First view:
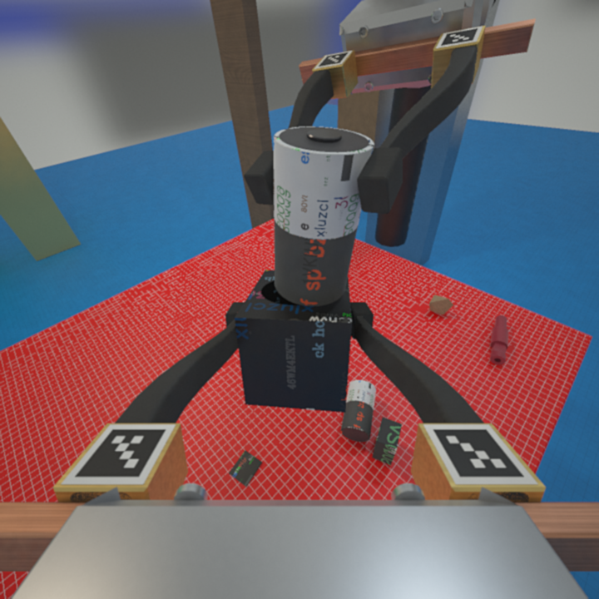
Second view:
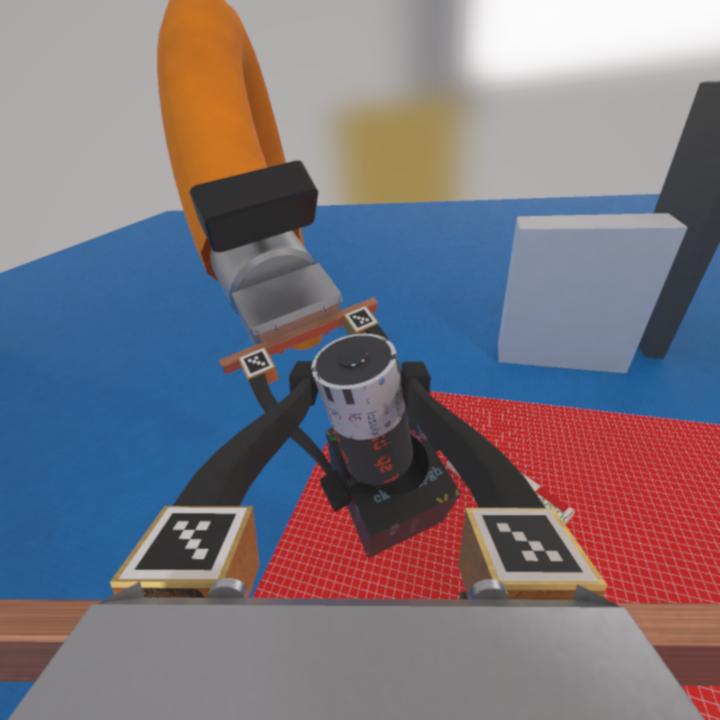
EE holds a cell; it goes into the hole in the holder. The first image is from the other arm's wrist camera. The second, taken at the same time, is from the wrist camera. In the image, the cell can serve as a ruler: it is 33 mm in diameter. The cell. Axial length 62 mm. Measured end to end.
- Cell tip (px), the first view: (310, 282)
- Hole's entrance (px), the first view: (295, 289)
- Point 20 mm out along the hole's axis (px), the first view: (294, 249)
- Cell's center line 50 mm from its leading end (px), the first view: (320, 172)
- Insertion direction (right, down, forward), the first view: [0.01, 0.90, 0.43]
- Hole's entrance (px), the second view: (394, 460)
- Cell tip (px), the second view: (378, 455)
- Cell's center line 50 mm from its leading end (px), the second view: (358, 379)
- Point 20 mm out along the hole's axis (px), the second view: (398, 441)
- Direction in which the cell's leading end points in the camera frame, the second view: [0.19, 0.77, 0.61]
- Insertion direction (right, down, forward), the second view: [0.00, 0.63, 0.77]
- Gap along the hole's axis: 5.5 mm
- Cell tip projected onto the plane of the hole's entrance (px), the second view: (378, 459)
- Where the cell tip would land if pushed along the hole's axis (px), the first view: (310, 293)
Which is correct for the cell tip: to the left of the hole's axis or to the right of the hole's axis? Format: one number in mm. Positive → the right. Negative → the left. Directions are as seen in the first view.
6.9
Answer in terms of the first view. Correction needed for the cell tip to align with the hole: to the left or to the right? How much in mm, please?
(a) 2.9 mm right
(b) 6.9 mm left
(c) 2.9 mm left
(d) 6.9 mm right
b
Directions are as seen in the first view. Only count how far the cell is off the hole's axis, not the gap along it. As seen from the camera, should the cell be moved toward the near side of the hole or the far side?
far
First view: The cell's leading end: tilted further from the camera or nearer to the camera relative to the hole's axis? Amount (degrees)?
Further, 16°
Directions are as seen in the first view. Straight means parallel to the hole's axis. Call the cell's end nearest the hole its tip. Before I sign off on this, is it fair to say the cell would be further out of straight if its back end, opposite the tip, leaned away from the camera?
No
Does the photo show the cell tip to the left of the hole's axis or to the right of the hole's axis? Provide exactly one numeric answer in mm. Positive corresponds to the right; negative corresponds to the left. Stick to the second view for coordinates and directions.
-8.0
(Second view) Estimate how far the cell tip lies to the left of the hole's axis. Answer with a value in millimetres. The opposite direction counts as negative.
8.0
